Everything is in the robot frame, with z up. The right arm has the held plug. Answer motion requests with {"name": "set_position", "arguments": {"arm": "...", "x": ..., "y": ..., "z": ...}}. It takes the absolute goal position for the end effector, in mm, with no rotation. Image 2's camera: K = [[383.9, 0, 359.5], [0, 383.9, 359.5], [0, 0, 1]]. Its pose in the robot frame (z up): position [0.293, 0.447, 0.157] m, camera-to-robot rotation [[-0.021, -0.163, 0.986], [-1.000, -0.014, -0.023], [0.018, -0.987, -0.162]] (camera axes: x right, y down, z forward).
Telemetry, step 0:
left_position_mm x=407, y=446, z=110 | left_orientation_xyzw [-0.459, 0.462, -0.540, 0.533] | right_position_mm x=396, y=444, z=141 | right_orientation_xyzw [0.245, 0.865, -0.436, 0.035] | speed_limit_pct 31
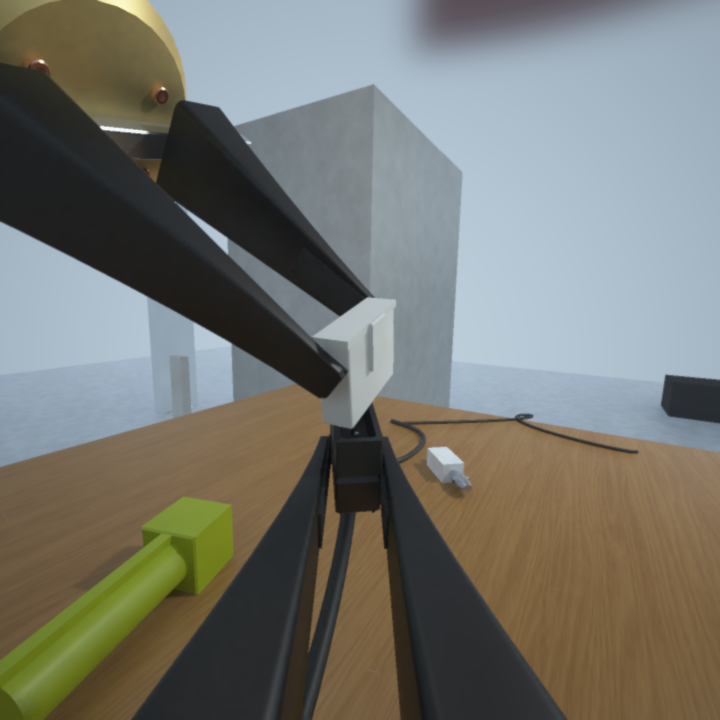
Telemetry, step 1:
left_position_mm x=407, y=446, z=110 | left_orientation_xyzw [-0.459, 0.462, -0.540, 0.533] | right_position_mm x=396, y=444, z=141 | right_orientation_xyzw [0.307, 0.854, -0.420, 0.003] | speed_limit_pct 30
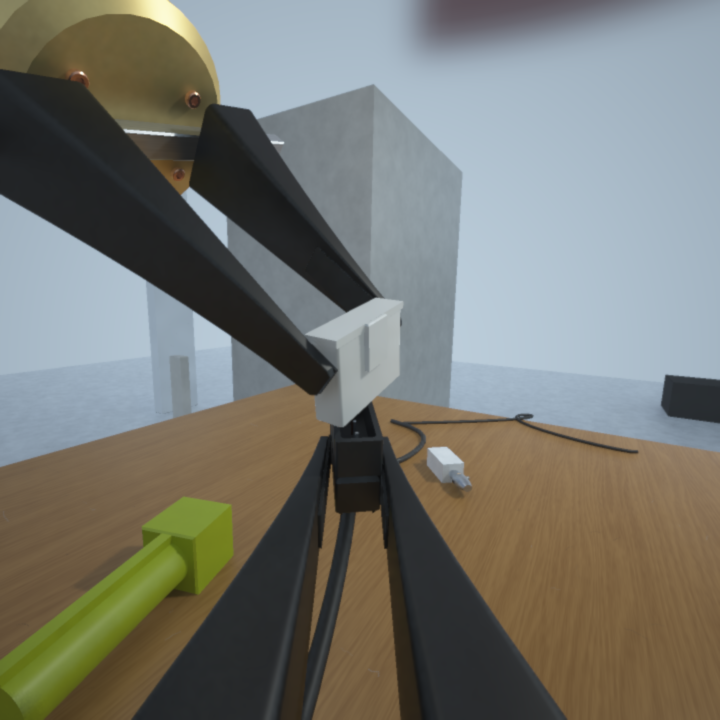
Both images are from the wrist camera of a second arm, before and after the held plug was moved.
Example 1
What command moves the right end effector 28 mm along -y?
{"name": "set_position", "arguments": {"arm": "right", "x": 396, "y": 416, "z": 141}}
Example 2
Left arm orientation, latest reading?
[-0.459, 0.462, -0.540, 0.533]
